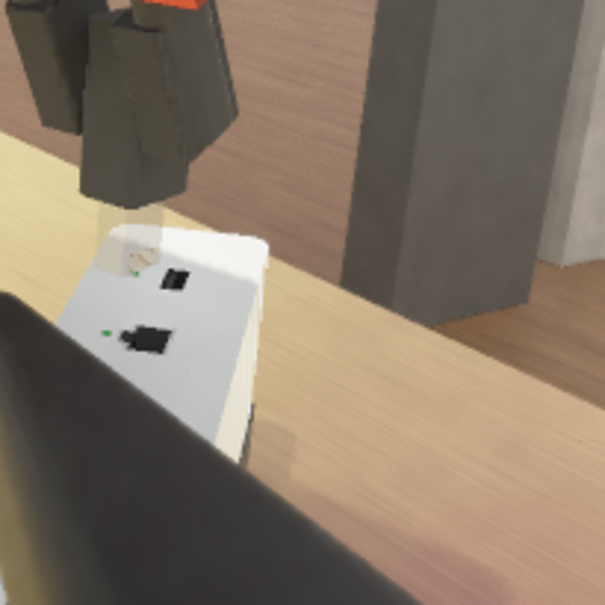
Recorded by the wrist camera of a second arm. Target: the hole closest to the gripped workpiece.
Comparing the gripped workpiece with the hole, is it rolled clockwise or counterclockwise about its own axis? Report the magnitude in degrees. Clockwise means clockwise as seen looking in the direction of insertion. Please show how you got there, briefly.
Across its leading end, its midline runs from (109, 260) to (145, 272)
Matched to the hole, that would run from (104, 263) to (150, 269)
So it's rolled about 29° clockwise
=> Clockwise, 29 degrees
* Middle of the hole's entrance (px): (149, 339)
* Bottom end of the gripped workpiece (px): (127, 266)
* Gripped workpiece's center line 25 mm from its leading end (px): (136, 142)
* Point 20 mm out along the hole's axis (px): (157, 244)
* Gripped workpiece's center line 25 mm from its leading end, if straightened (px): (135, 142)
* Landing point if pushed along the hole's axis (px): (122, 335)
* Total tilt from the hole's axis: 0 degrees
